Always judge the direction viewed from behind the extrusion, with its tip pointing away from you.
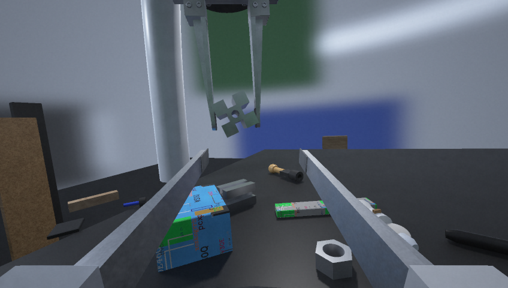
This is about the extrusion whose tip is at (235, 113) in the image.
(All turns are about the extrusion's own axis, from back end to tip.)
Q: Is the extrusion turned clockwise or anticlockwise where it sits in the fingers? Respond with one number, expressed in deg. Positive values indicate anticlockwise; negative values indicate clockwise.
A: -22
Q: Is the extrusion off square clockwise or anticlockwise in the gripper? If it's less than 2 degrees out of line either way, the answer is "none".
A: Clockwise
